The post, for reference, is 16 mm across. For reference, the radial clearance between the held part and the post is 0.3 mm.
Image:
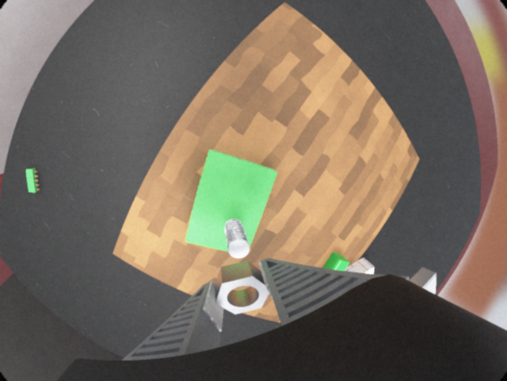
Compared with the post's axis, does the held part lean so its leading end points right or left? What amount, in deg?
0°
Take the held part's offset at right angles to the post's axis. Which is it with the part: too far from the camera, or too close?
Too far from the camera, 2.1 mm.
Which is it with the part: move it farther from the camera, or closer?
Move it closer to the camera, 2.1 mm.
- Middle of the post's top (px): (238, 249)
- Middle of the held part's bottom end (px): (239, 280)
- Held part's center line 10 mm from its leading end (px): (242, 292)
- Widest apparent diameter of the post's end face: 21 px
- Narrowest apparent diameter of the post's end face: 17 px
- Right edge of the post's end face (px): (249, 247)
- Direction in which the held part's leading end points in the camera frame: [-0.19, -0.26, 0.95]
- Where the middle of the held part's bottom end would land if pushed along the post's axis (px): (234, 253)
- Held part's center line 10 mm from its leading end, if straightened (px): (242, 292)
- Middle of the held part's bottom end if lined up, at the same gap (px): (245, 276)
